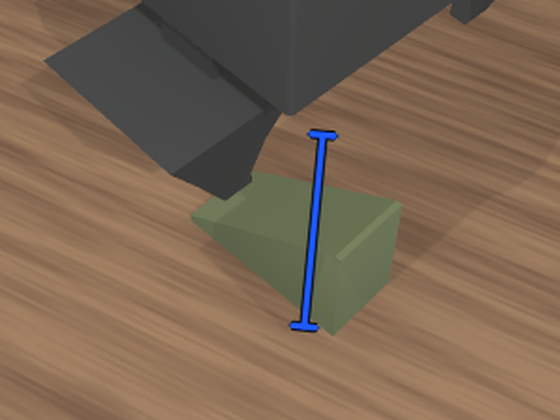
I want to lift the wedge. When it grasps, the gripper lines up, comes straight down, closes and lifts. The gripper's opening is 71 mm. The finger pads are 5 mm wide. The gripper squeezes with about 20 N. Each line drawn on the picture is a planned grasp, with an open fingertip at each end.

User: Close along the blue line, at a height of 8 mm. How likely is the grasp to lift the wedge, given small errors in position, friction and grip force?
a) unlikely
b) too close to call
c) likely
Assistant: c
